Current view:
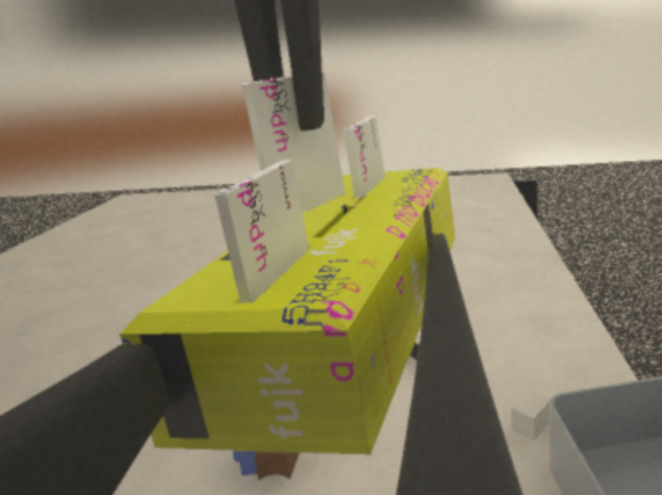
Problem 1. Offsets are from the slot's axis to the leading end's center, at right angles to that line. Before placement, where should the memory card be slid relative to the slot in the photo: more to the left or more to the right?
It should be slid more to the right.
